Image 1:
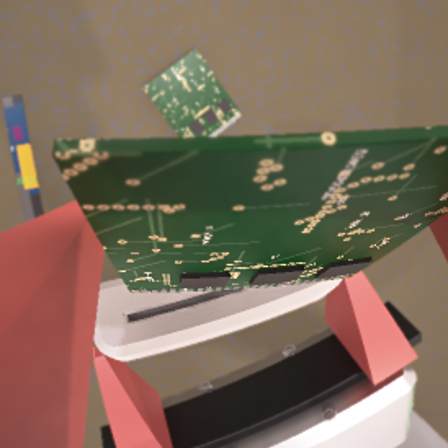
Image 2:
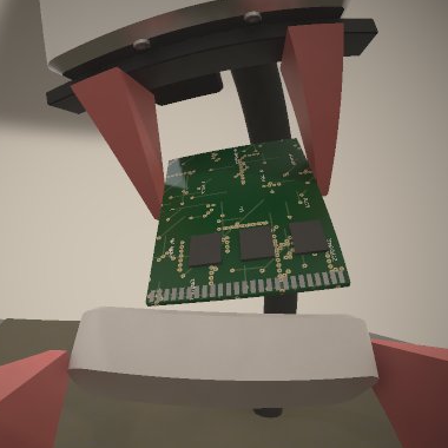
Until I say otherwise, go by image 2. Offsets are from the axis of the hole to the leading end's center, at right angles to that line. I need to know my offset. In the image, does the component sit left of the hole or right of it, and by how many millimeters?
Right of it, 2 mm
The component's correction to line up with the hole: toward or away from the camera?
Away
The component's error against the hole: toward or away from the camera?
Toward
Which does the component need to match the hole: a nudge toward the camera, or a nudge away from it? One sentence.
It needs a nudge away from the camera.
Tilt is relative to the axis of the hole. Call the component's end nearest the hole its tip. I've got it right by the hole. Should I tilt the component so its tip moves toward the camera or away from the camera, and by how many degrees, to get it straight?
Tip toward the camera, 3°
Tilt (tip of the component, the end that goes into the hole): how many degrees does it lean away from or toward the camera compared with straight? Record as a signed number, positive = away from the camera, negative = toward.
3°
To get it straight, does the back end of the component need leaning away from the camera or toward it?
Away from the camera
